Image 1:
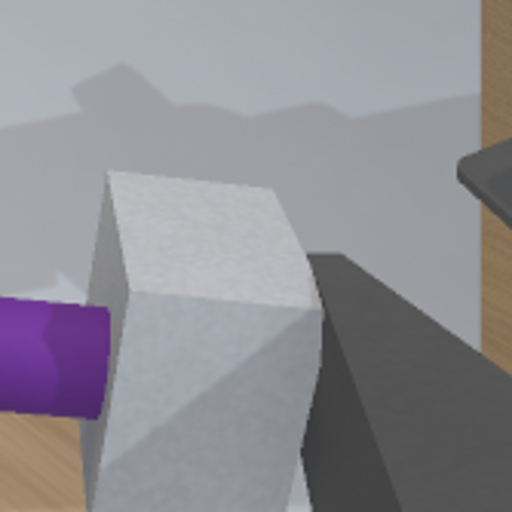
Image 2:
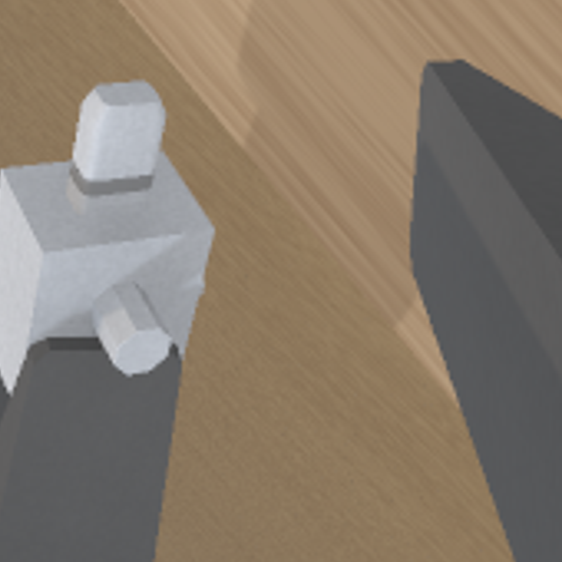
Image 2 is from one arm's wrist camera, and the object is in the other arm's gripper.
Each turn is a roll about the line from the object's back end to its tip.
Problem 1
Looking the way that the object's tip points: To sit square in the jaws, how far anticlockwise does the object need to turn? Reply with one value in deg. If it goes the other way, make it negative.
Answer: 9

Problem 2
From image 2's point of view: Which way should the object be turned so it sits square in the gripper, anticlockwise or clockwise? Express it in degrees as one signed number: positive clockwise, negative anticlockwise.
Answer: 9

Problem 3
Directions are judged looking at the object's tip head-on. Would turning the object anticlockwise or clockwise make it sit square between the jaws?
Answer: Clockwise

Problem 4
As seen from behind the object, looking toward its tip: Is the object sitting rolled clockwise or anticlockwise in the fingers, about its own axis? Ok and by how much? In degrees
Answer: Clockwise, 9°

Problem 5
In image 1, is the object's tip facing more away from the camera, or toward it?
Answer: Away
